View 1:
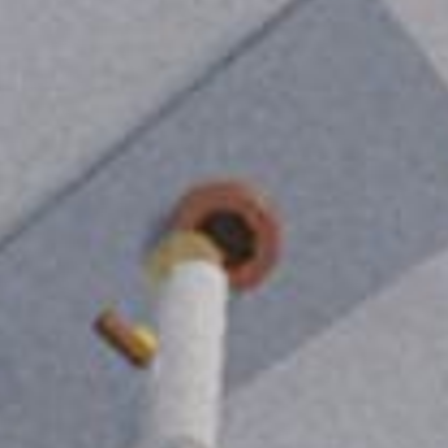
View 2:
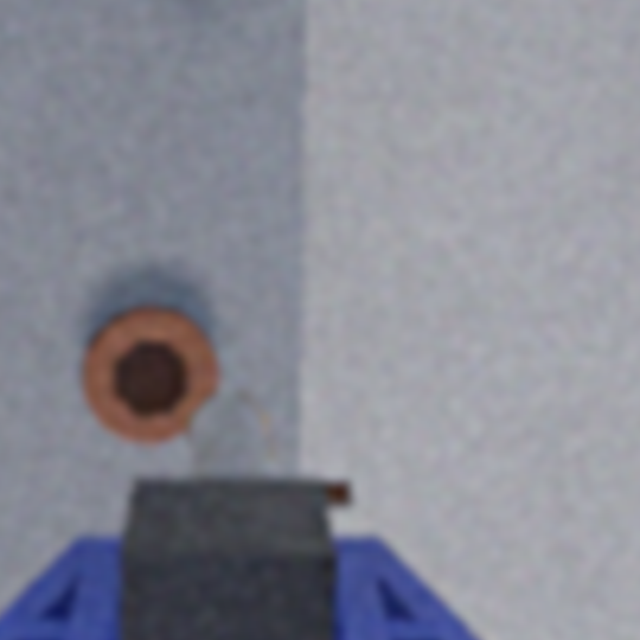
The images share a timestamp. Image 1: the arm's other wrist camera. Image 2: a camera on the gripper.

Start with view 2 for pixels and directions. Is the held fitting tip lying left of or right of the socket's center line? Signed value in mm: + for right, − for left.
5
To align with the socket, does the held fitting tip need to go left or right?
left
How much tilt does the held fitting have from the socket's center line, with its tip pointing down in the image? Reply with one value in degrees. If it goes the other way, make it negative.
2.5
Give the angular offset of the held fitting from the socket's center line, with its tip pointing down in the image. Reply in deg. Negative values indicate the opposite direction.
2.5
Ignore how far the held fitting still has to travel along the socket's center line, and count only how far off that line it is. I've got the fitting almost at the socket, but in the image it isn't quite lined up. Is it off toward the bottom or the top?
bottom
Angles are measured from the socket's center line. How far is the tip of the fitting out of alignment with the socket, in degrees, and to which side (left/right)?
11.1 degrees, right
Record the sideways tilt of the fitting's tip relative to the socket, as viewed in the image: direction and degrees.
Right, 11.1°
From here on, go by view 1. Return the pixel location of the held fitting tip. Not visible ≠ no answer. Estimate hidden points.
[186, 261]
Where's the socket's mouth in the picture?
[223, 241]
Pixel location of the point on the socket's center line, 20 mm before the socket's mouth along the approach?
[203, 295]
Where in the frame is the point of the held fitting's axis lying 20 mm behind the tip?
[176, 351]
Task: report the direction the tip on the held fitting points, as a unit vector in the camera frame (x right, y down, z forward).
[0.10, -0.59, 0.80]
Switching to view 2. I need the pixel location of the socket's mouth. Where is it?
[152, 377]
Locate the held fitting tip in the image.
[228, 432]
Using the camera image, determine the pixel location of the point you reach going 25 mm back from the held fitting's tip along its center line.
[228, 490]
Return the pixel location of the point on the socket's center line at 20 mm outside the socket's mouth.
[180, 421]
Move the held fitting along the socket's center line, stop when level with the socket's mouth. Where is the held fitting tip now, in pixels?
[195, 387]
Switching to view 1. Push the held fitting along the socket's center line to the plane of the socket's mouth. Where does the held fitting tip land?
[207, 208]
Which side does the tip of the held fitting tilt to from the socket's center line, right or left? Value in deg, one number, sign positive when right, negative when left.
-8.3
